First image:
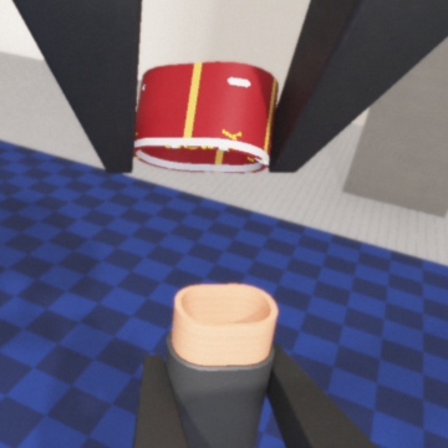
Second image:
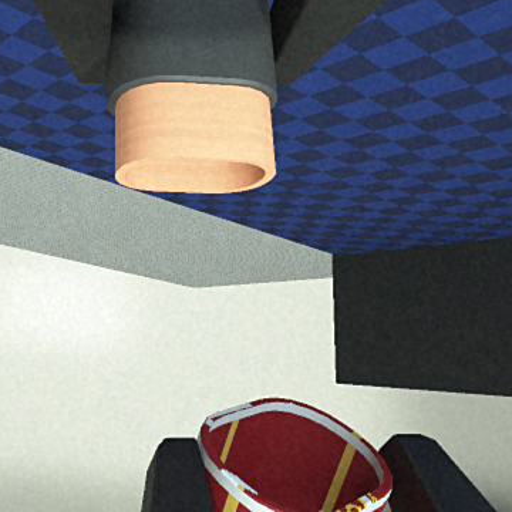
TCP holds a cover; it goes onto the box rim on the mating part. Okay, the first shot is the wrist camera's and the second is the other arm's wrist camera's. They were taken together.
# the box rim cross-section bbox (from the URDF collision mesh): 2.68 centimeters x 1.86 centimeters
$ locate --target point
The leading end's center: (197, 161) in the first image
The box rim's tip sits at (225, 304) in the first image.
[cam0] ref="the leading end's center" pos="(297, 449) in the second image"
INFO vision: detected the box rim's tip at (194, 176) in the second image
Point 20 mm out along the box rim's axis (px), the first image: (234, 238)
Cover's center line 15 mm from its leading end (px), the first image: (206, 94)
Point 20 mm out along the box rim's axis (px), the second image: (199, 295)
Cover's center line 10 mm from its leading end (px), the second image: (275, 507)
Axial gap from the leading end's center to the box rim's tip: 42 mm
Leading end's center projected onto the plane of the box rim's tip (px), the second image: (272, 171)
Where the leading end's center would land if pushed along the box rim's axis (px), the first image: (182, 315)
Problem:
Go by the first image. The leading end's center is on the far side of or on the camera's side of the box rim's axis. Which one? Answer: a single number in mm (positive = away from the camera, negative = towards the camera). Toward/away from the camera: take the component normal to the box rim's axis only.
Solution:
-7
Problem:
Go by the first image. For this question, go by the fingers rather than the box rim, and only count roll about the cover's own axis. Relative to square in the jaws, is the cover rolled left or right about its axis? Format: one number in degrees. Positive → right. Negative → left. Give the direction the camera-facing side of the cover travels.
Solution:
-29
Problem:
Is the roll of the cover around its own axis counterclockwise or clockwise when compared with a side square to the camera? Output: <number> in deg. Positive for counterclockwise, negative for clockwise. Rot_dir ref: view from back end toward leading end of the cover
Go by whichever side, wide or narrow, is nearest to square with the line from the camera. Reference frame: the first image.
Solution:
-21
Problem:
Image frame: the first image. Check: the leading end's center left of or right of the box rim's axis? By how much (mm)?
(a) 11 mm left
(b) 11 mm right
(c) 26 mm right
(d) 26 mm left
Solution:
a
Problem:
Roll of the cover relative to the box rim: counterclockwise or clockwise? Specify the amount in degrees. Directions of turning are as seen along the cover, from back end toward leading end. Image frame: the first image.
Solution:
Clockwise, 34 degrees
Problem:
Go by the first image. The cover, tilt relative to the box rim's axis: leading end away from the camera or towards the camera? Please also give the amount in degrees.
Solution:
Towards, 34 degrees
